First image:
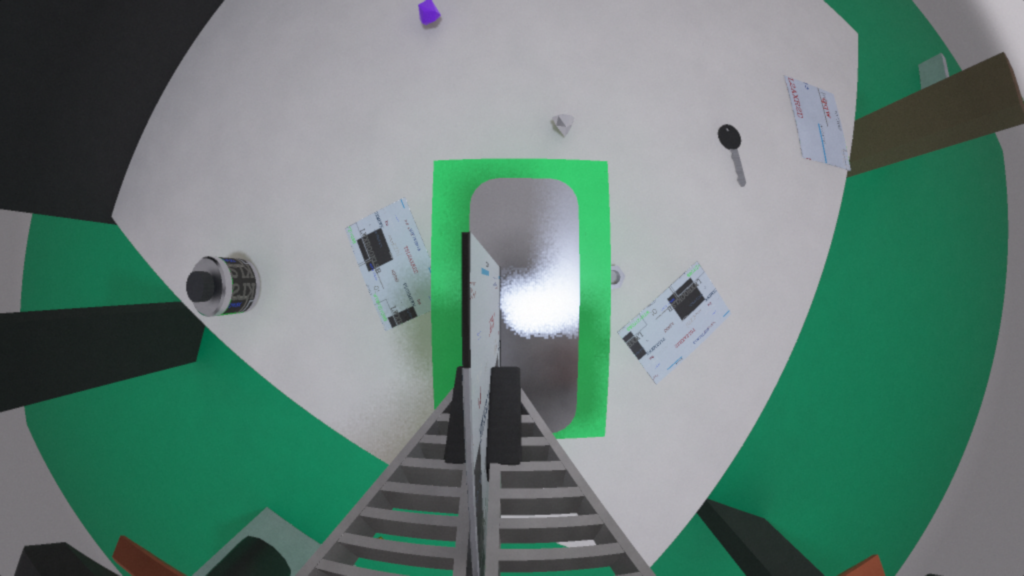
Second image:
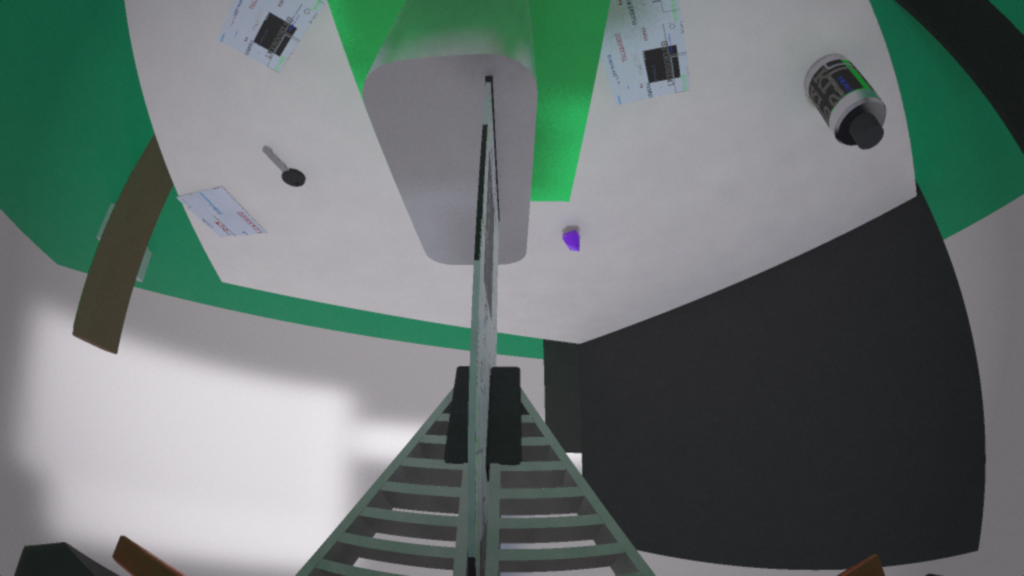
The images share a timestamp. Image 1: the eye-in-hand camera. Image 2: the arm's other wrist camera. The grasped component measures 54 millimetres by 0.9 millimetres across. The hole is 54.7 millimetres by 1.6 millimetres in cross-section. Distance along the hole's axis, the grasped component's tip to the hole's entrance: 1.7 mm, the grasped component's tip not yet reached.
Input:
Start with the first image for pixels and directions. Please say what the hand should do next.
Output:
It's lined up and straight, so push it straight in.
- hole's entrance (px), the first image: (498, 346)
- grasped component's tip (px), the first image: (498, 347)
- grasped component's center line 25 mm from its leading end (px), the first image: (494, 363)
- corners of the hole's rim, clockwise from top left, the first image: (496, 268), (500, 268), (501, 418), (496, 418)
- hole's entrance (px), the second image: (493, 163)
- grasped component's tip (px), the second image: (493, 168)
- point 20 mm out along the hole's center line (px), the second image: (491, 229)
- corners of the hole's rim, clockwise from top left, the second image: (485, 78), (492, 78), (499, 220), (494, 220)
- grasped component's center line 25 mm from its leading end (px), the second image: (490, 256)
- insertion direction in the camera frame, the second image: [0.00, -0.92, 0.39]
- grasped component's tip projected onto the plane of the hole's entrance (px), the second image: (493, 163)
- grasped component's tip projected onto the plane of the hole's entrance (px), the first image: (498, 346)
